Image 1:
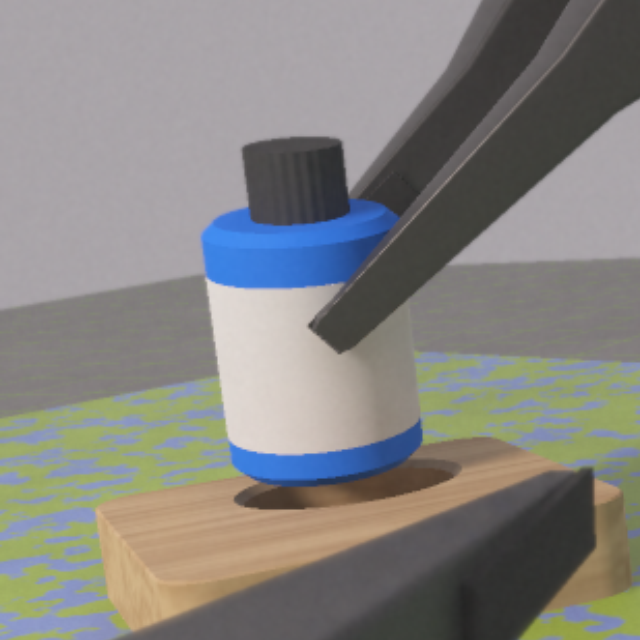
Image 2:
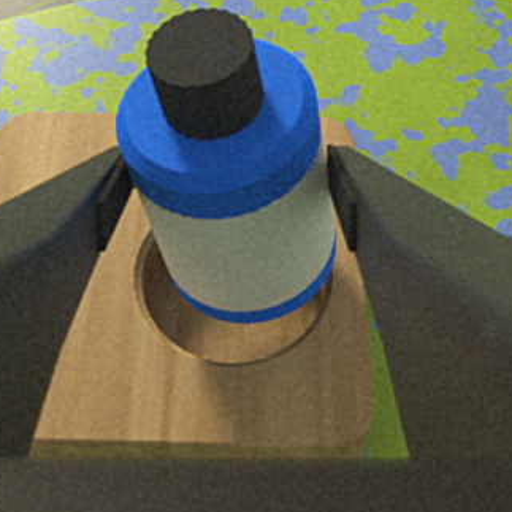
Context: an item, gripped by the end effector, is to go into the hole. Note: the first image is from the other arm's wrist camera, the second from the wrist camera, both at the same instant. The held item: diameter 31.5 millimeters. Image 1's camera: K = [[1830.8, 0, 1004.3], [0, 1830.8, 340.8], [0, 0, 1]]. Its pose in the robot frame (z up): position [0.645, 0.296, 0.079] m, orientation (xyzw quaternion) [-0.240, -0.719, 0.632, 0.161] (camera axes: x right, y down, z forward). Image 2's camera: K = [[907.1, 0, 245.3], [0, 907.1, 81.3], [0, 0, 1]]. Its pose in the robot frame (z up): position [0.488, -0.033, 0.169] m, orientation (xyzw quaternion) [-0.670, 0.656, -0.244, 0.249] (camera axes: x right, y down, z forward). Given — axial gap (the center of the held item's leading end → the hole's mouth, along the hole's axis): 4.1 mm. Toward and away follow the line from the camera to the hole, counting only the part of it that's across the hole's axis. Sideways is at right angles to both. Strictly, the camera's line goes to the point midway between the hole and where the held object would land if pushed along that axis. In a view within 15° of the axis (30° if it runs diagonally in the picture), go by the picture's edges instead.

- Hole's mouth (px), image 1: [350, 482]
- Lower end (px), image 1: [330, 458]
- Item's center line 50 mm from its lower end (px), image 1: [296, 176]
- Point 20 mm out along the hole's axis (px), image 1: [335, 369]
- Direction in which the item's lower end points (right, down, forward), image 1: [0.01, 0.96, 0.28]
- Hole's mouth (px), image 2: [233, 271]
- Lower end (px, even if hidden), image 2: [252, 251]
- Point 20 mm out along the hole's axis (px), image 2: [232, 214]
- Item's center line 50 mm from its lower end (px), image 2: [205, 71]
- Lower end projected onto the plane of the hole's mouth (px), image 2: [252, 262]
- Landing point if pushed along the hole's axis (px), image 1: [333, 481]
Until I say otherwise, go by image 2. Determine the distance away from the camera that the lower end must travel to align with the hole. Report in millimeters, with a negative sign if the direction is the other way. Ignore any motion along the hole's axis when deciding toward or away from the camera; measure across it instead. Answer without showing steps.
-1.9
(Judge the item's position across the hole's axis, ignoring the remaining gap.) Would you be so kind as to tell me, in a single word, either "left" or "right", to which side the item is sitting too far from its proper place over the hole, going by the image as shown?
right
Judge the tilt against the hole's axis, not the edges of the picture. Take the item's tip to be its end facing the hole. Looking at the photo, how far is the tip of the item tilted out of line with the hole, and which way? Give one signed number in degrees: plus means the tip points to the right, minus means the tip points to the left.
8°
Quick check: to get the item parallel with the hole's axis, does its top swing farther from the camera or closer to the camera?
Closer
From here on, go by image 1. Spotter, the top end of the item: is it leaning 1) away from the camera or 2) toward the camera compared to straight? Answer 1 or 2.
2
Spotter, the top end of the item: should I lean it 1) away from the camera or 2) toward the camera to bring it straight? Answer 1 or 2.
1
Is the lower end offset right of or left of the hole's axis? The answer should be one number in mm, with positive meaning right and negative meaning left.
-2.7
